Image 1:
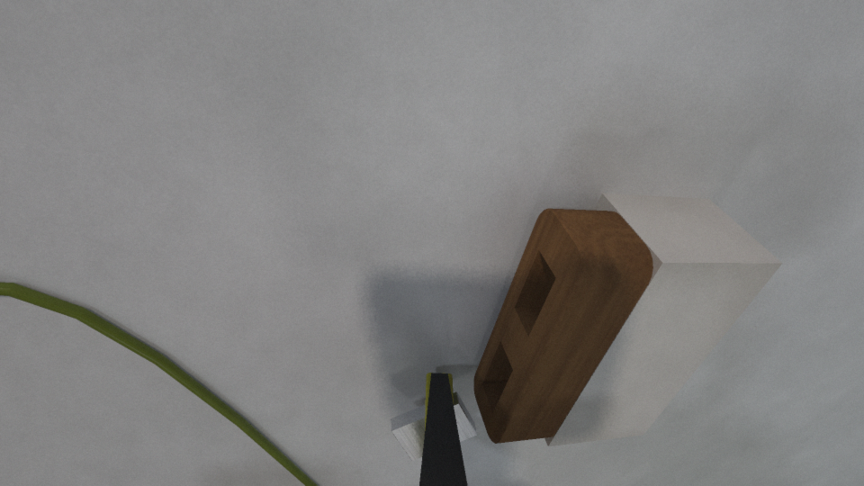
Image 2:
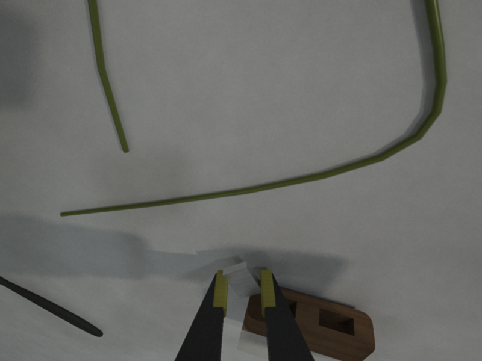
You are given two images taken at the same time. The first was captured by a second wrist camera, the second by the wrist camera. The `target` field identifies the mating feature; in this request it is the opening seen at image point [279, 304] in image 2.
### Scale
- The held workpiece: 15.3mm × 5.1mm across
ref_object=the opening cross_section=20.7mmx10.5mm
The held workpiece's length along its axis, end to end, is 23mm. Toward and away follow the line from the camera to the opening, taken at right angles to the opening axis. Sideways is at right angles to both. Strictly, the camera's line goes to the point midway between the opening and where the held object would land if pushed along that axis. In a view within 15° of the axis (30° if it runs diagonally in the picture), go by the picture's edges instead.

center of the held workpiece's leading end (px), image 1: (467, 413)
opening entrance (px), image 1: (496, 377)
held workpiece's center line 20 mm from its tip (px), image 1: (410, 436)
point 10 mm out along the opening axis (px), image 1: (465, 379)
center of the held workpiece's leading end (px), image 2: (251, 292)
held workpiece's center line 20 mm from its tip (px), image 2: (236, 271)
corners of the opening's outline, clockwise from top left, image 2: (264, 292), (297, 301), (295, 318), (261, 308)
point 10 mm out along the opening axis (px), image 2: (282, 296)
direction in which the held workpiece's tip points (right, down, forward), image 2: [0.45, 0.77, 0.45]
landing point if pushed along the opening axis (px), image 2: (250, 295)
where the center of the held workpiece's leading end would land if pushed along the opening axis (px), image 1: (480, 412)
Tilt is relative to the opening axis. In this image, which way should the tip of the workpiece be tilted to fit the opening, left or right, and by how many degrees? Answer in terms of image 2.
Left, 34 degrees
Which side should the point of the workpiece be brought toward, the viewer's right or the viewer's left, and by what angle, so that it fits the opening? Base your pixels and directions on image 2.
The viewer's left, 34°
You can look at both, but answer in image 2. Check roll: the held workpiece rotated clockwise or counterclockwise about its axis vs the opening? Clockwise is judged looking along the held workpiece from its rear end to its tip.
counterclockwise
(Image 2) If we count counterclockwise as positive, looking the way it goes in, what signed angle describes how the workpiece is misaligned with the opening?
14°
